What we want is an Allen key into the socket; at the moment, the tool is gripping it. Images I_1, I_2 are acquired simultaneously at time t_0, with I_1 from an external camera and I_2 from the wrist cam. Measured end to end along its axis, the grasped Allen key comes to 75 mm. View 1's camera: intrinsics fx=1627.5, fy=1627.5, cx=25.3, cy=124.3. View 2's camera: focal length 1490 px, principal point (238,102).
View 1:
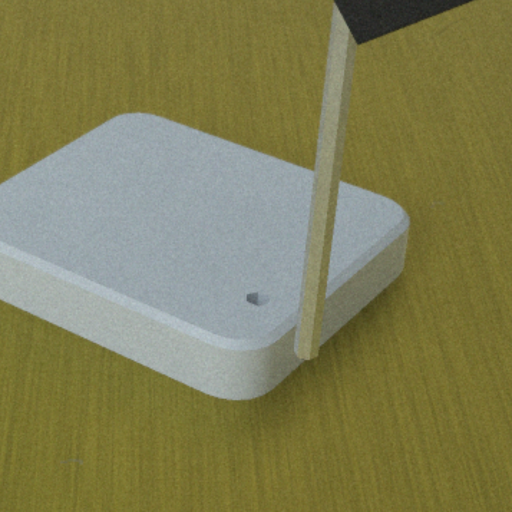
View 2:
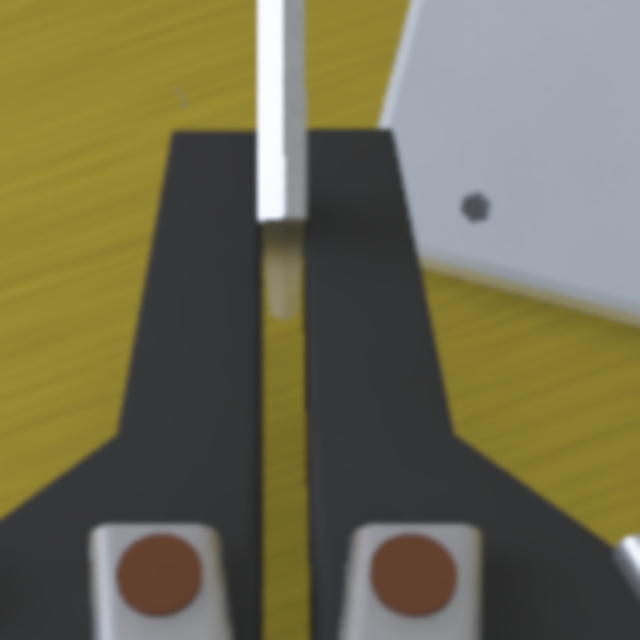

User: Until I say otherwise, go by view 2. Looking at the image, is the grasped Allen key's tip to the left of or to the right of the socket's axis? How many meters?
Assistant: left, 0.023 m
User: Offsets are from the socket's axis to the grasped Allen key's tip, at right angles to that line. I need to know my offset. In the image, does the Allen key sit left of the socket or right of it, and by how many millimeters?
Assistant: Left of it, 23 mm
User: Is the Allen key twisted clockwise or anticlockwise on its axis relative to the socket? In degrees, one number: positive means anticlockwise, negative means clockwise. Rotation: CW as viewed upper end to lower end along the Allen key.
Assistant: 15.6
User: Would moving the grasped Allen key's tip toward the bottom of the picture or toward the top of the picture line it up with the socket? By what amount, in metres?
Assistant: up, 0.012 m
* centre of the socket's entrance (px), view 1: (258,298)
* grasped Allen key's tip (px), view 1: (305,354)
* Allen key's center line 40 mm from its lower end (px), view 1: (337,87)
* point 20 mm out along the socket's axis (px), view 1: (270,183)
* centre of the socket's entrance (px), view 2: (476,207)
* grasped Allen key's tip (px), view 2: (283,305)
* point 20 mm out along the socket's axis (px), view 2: (500,176)
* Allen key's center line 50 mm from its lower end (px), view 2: (283,244)
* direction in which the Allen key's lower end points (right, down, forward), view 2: [0.03, 0.23, 0.97]
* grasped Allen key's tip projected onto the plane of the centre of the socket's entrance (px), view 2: (283,312)
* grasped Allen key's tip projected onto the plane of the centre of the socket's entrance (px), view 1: (299,402)
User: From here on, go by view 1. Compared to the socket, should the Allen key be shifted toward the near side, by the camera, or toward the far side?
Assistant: Toward the far side, 25 mm.
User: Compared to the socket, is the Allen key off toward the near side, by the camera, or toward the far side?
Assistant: Toward the near side, 25 mm.
